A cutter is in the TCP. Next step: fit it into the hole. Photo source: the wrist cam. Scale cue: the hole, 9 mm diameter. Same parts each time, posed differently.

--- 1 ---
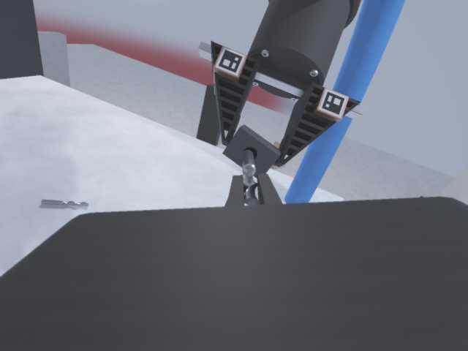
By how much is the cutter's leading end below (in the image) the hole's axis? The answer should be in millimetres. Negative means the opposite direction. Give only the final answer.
0
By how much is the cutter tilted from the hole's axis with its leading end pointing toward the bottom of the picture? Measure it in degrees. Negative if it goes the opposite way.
-5
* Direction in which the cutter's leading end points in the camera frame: [0.03, -0.35, 0.94]

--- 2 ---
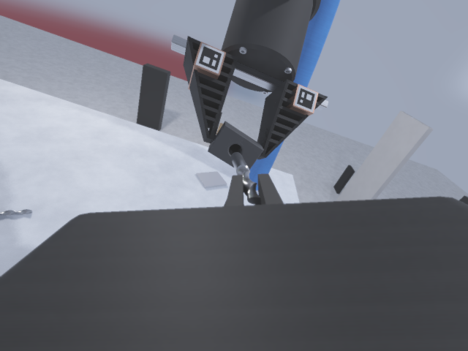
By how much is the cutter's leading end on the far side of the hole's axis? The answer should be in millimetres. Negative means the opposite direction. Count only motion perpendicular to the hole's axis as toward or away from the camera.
2
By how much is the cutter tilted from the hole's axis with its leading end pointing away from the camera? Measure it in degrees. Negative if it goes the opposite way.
0
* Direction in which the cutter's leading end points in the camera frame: [-0.11, -0.32, 0.94]
